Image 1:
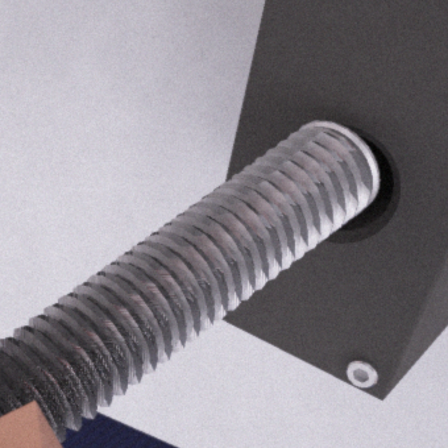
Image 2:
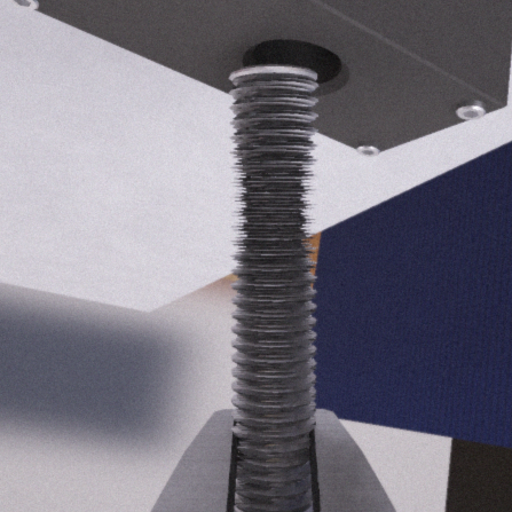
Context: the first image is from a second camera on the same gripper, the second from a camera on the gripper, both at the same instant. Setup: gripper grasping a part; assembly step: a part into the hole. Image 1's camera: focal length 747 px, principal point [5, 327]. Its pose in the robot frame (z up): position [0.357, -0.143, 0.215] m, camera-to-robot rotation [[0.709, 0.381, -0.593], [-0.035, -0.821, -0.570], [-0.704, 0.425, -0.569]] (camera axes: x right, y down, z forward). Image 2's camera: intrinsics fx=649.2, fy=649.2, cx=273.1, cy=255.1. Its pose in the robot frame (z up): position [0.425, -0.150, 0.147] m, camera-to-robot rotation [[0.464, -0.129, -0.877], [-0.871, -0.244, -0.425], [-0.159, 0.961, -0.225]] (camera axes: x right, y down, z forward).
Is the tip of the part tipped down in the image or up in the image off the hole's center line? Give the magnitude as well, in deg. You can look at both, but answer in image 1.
17° up
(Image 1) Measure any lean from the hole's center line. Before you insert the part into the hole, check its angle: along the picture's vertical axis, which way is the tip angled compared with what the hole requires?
Up
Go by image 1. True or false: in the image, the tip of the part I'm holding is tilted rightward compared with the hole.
True
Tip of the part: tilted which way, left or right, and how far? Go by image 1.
10° to the right
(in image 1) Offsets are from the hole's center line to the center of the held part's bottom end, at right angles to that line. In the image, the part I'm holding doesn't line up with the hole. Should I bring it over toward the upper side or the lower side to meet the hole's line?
lower
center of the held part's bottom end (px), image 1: [336, 165]
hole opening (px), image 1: [335, 185]
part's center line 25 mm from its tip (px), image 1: [243, 233]
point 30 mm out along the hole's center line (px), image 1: [257, 240]
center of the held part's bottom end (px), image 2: [273, 73]
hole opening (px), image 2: [295, 70]
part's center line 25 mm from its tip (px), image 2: [273, 187]
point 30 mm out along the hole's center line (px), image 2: [274, 195]
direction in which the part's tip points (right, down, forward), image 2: [0.00, -1.00, -0.07]
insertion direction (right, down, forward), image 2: [0.16, -0.96, 0.23]
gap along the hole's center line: 3.1 mm
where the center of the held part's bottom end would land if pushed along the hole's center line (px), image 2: [276, 60]
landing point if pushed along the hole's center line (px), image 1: [343, 160]
